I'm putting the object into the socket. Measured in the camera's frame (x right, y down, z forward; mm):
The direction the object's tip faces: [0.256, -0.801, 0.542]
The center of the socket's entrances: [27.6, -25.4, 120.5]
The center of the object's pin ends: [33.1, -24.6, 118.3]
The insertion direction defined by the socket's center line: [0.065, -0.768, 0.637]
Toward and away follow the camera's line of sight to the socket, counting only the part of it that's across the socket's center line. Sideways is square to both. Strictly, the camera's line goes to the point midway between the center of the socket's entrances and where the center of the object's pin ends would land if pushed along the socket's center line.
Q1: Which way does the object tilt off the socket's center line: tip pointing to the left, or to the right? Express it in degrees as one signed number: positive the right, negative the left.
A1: 12
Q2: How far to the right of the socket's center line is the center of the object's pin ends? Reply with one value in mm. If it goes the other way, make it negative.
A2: 5.7
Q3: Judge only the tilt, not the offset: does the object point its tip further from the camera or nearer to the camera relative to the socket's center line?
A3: nearer
